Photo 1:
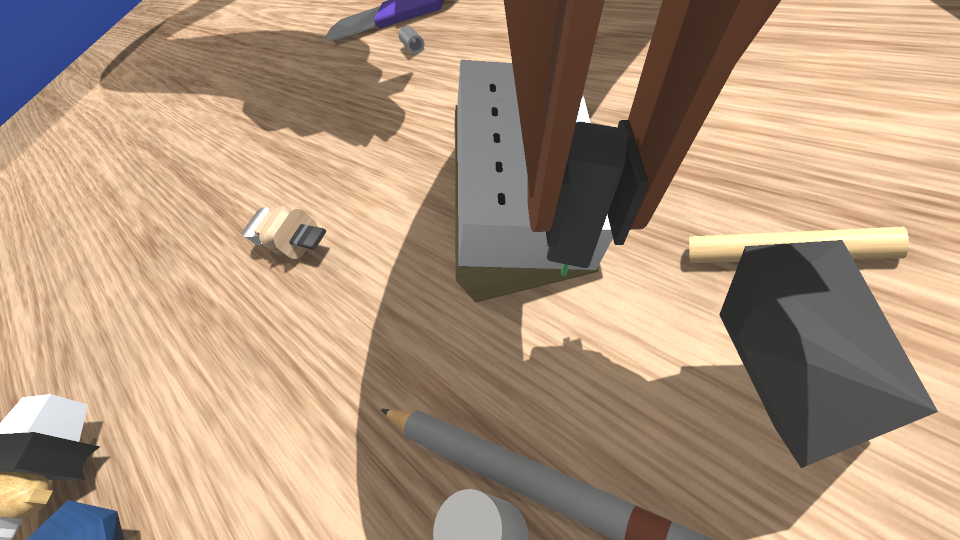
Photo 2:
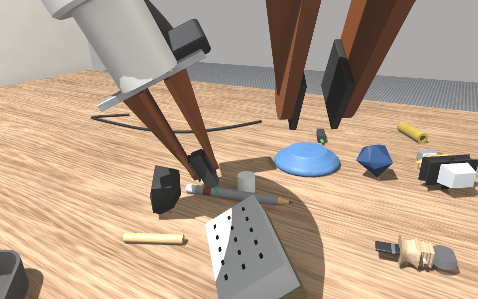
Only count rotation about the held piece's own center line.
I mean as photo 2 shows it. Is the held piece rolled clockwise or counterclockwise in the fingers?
clockwise

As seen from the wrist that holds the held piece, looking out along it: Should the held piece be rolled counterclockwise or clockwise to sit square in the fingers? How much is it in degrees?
16° counterclockwise

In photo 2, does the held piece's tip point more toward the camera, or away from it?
away
